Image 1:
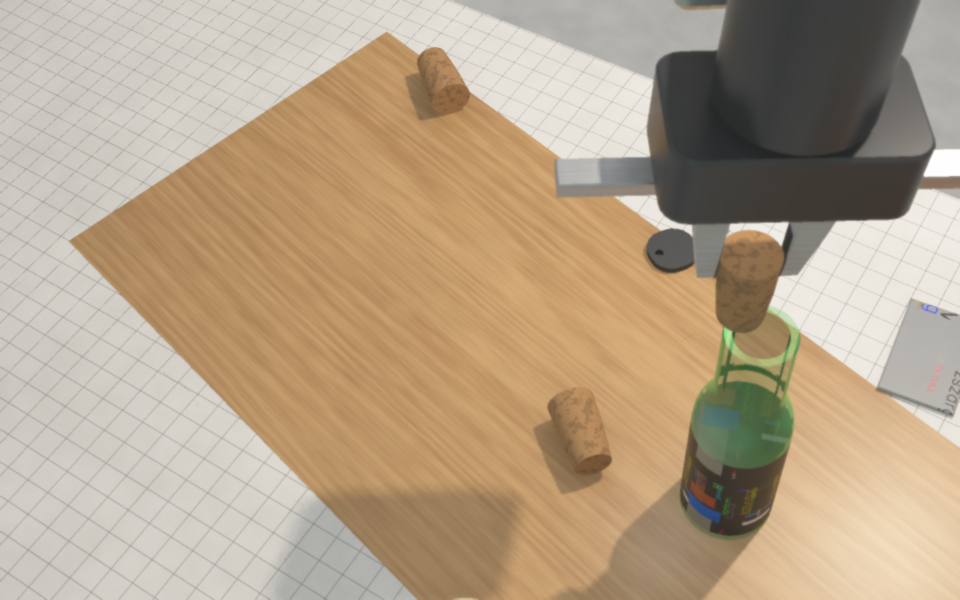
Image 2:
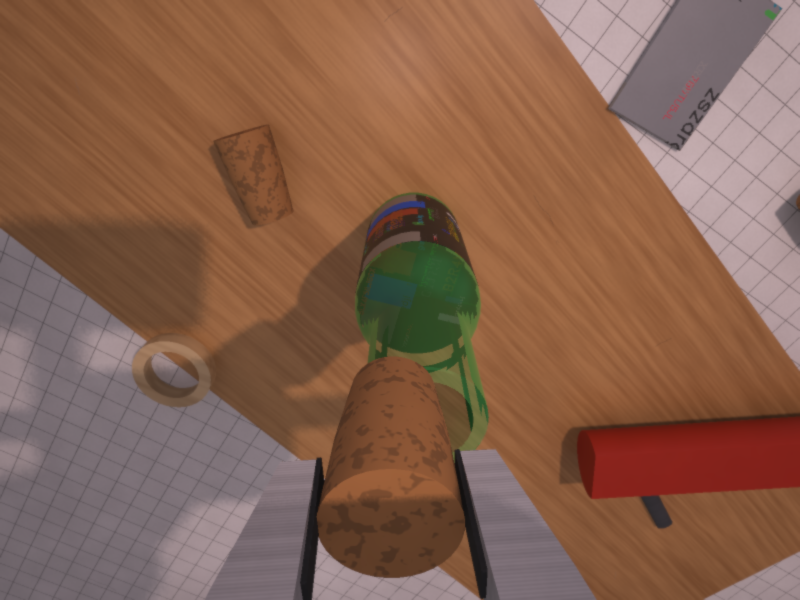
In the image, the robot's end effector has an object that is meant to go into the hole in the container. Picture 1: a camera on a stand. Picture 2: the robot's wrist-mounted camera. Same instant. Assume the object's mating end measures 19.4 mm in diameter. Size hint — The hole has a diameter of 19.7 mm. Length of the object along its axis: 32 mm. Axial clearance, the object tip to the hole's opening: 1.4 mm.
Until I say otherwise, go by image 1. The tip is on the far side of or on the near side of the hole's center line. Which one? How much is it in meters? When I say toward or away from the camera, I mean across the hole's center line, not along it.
0.0060 m to the far side
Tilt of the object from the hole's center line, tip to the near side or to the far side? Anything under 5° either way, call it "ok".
ok
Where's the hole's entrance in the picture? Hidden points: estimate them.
[761, 334]
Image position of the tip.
[739, 313]
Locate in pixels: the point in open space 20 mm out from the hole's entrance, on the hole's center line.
[769, 300]
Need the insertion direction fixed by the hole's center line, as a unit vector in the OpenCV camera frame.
[0.06, 0.59, 0.81]
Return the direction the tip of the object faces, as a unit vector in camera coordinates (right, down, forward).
[0.05, 0.59, 0.80]
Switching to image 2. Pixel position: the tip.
[393, 392]
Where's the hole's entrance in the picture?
[424, 422]
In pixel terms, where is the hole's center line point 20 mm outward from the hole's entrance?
[429, 497]
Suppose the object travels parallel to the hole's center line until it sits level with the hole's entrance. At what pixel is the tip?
[393, 388]
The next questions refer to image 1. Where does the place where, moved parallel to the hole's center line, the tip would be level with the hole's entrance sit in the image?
[739, 315]
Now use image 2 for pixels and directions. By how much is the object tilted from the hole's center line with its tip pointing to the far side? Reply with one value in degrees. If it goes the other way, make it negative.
0
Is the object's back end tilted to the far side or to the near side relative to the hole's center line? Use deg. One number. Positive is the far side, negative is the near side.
0
